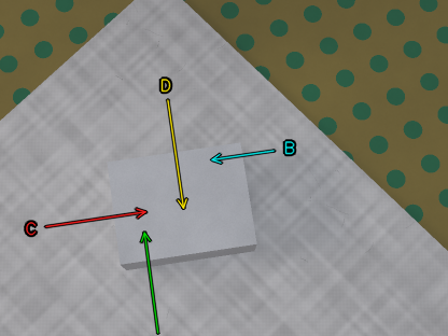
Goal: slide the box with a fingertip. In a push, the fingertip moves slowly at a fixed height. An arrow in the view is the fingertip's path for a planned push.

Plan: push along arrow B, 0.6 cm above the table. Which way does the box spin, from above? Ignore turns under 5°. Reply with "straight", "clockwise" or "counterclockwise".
counterclockwise
